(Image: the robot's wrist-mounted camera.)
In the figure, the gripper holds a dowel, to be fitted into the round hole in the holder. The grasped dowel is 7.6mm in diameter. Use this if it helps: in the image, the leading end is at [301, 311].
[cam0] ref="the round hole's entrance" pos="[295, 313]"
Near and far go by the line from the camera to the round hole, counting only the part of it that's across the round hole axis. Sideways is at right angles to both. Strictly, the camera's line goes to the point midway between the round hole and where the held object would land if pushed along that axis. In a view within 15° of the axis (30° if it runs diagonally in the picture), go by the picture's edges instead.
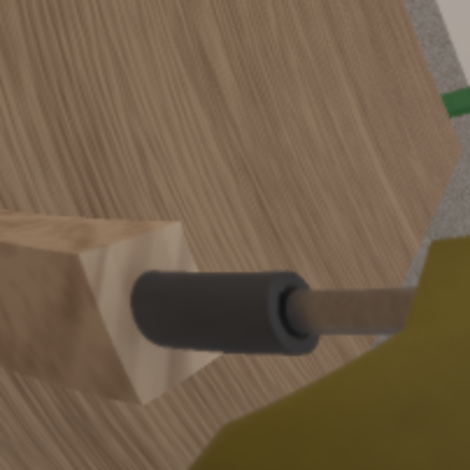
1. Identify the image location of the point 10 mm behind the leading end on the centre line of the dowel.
[360, 312]
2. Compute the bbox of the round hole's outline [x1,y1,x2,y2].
[280, 289, 310, 336]
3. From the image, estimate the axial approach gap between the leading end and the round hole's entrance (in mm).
0
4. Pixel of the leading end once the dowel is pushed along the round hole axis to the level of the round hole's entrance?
[298, 311]
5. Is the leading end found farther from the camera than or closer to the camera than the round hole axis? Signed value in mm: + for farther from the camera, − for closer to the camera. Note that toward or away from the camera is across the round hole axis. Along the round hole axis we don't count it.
1
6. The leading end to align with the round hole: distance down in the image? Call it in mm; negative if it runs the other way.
0
